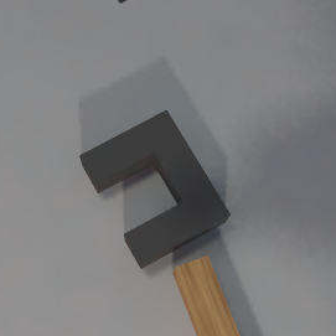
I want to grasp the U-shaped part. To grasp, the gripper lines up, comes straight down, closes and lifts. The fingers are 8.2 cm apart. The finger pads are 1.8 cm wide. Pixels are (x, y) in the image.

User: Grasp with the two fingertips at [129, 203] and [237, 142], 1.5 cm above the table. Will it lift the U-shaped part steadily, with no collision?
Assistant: Yes.
